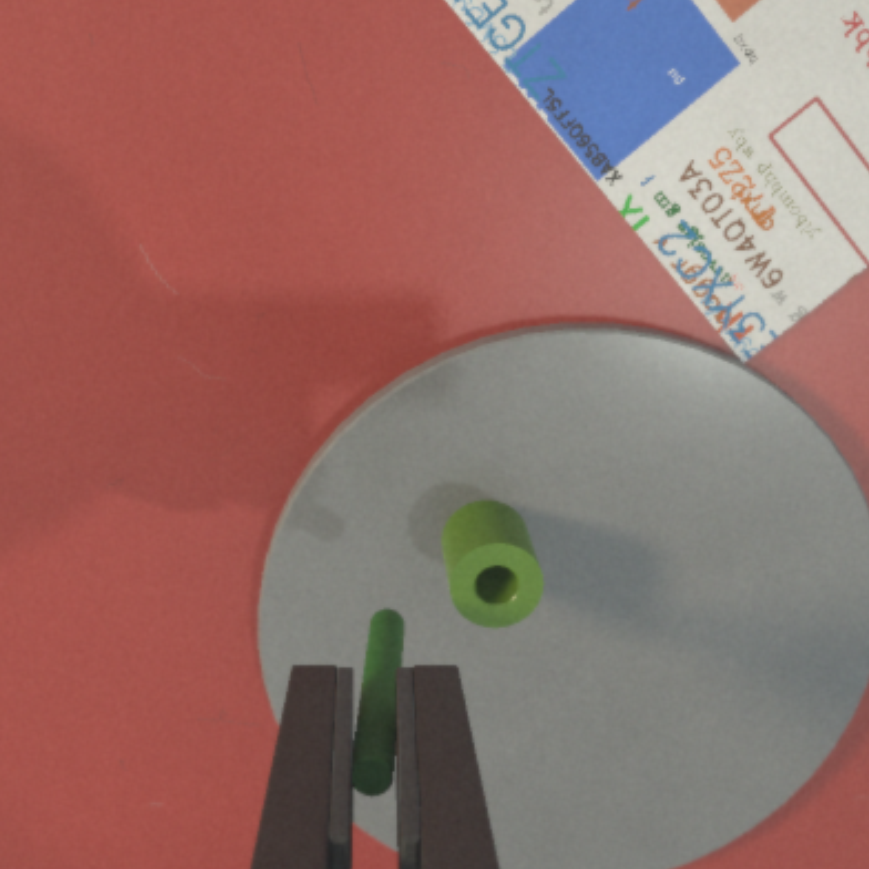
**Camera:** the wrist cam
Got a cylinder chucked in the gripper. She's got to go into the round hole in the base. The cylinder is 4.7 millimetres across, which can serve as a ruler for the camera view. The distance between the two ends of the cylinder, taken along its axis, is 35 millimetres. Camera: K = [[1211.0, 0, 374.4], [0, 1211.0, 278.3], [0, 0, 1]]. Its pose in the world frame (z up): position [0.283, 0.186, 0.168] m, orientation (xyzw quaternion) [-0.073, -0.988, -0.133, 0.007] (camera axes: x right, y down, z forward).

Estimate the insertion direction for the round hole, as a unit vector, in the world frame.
[0.00, 0.00, -1.00]
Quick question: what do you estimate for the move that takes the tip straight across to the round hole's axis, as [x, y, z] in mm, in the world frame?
[-15.5, 0.4, 0.0]
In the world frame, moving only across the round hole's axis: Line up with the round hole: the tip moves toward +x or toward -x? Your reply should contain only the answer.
-x
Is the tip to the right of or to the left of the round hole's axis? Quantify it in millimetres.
Left, 15.5 mm
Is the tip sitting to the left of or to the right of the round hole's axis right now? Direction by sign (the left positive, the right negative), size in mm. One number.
15.5
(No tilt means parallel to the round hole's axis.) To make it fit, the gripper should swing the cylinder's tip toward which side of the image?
Left
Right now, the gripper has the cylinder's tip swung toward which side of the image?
Right
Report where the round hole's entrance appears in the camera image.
(496, 586)
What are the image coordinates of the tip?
(387, 624)
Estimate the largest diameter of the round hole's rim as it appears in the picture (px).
43 px
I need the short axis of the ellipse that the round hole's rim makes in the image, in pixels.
39 px
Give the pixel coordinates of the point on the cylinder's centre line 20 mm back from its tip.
(379, 701)
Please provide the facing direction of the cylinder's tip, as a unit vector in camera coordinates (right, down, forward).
[0.06, -0.17, 0.98]
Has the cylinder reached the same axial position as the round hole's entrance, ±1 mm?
No
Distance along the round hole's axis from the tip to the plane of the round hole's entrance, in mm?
6.3 mm
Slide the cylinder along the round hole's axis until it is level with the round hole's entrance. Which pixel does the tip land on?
(385, 599)
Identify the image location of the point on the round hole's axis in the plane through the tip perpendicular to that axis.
(502, 609)
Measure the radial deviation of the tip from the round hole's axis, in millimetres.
15.5 mm
